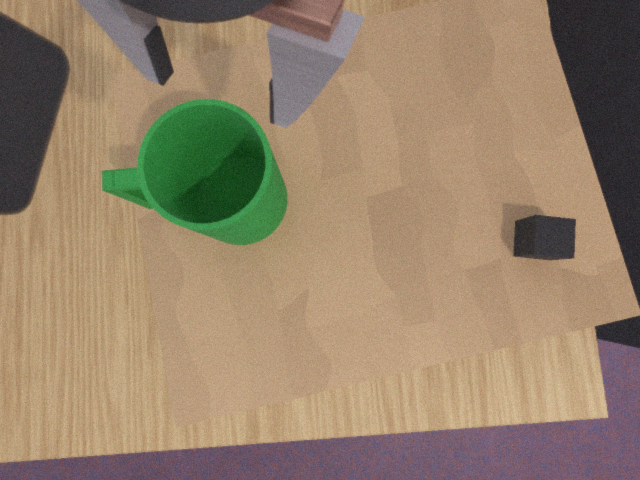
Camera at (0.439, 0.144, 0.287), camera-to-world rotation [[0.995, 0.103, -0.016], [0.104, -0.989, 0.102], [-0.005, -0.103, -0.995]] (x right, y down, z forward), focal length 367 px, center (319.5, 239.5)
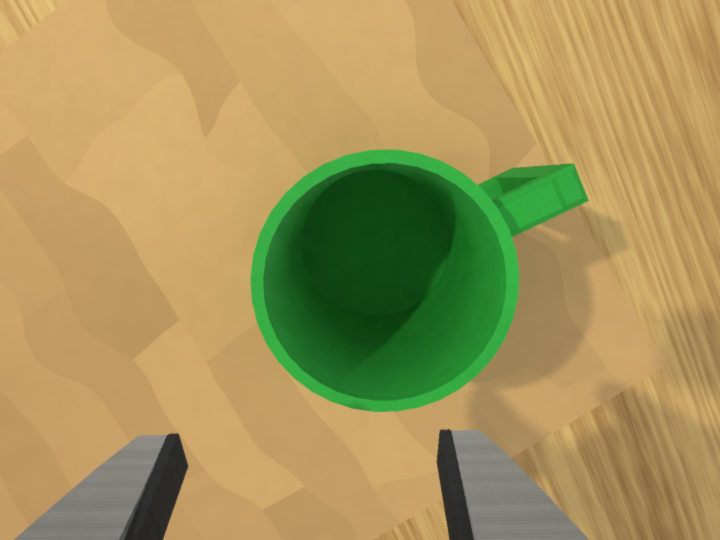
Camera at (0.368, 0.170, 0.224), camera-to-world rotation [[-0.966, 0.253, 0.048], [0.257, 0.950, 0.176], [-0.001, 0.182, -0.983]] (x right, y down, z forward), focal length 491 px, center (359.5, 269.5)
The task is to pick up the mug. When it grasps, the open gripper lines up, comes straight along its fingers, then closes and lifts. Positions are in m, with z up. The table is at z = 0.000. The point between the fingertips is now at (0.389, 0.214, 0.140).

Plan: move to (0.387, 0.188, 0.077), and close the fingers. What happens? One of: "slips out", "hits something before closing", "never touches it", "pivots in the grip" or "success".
success

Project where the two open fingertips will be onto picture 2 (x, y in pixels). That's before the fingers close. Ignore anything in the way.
(237, 255) and (392, 252)

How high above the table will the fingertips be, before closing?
0.077 m
